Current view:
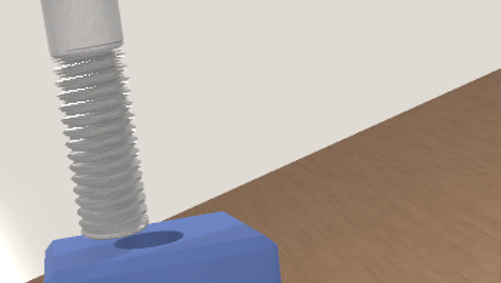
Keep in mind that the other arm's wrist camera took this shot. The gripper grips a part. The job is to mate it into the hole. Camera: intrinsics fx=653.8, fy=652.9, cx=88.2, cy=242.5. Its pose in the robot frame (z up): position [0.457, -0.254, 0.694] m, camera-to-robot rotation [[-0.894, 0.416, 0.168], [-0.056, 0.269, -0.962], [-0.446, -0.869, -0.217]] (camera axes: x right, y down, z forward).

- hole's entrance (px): (148, 239)
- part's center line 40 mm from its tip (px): (86, 45)
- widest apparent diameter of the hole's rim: 72 px
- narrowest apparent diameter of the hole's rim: 15 px
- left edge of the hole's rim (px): (112, 244)
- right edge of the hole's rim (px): (183, 234)
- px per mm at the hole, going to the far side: 0.9
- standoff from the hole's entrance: 4 mm
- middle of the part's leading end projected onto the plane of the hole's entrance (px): (117, 246)
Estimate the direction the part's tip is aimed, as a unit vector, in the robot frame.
[0.30, -0.05, -0.95]
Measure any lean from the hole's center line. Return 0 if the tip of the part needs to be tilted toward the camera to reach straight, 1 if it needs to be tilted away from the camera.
0
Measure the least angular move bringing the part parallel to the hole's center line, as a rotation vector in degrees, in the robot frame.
[6, 0, 2]
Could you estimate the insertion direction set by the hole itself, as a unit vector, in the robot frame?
[0.29, 0.05, -0.95]
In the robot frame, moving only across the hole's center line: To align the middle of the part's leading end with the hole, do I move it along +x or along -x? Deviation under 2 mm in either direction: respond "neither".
-x
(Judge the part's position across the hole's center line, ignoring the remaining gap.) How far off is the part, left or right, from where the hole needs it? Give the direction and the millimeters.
7 mm left
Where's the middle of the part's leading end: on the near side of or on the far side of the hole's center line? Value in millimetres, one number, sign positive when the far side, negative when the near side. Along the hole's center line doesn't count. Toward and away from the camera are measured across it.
-2
